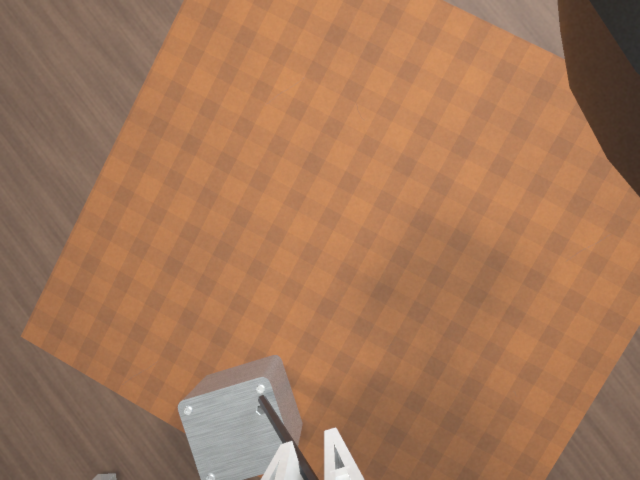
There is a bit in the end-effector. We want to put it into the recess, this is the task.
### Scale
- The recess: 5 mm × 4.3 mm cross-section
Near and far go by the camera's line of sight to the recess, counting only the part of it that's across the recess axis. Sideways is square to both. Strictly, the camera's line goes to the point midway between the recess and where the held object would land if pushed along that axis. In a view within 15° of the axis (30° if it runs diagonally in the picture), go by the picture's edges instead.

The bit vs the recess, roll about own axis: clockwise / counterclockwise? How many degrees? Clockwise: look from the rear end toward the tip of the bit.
Unclear from this view: somewhere between 22° clockwise and 7° counterclockwise. A closer look or another angle would help.
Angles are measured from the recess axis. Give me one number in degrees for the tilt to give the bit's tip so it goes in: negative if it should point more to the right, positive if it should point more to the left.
-28°
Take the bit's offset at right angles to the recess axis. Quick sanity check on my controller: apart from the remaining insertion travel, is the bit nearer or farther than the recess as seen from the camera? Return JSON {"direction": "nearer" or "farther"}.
{"direction": "nearer"}
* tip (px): (261, 398)
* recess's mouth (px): (261, 410)
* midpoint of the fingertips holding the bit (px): (314, 455)
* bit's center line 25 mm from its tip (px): (279, 427)
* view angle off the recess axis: 29°
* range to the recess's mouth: 19.7 cm
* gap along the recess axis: 9.7 mm
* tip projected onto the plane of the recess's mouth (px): (266, 389)
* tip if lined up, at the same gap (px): (256, 420)
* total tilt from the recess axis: 30°
